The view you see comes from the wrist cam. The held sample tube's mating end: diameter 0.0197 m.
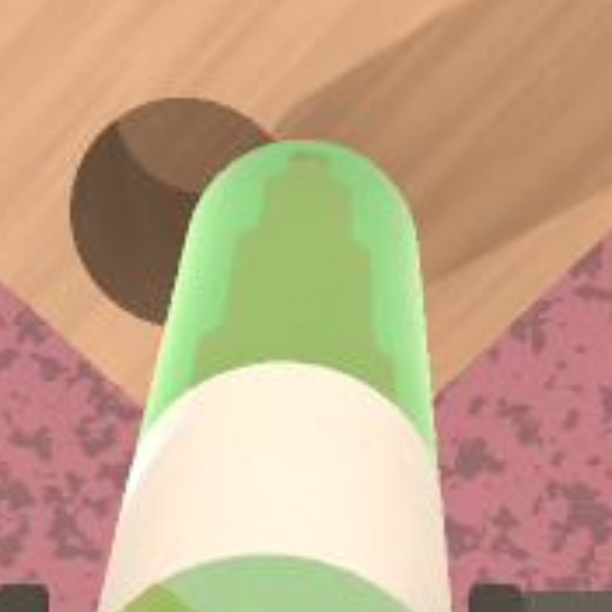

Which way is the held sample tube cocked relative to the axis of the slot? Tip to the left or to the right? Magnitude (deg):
1 degree right

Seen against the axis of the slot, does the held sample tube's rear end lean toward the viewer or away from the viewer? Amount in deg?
1 degree away

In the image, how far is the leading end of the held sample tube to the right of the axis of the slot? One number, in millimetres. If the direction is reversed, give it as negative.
10.3

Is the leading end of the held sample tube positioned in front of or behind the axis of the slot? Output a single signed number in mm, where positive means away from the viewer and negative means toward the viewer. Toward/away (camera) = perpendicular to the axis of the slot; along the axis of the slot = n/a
0.5

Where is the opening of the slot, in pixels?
[185, 216]

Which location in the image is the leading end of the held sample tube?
[301, 253]

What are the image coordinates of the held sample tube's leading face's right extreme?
[405, 263]

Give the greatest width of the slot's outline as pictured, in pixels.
234

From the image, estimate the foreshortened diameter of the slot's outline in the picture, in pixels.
227

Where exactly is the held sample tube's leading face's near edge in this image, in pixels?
[312, 149]

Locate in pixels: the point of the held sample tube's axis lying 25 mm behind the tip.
[294, 356]

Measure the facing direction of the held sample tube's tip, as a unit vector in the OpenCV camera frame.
[0.04, -0.53, 0.85]

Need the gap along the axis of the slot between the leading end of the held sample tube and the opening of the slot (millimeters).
6.7

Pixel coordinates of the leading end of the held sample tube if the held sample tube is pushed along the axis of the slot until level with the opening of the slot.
[301, 232]
